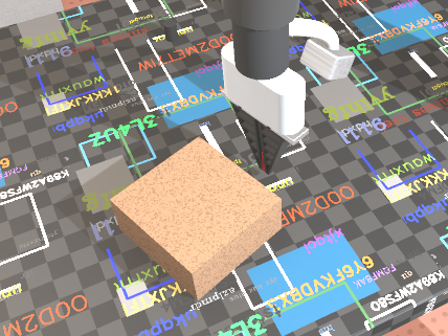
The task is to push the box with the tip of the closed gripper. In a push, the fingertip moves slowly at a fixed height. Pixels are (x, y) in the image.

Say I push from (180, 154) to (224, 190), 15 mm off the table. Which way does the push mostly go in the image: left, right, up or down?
right

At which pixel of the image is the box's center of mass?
(198, 214)

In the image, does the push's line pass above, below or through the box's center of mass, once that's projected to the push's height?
Above it

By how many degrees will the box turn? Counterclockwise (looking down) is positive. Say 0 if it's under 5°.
-32
